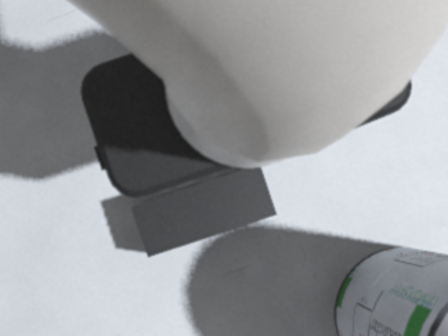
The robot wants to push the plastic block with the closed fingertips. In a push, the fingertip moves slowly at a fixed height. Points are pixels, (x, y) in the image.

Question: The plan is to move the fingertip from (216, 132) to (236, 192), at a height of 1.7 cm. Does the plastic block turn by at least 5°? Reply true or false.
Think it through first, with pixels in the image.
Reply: In the image, it goes mostly down.
The center of mass is at (202, 210).
The push's line passes right of the center of mass.
Pushing down, right of the center of mass, turns it clockwise.
Answer: true
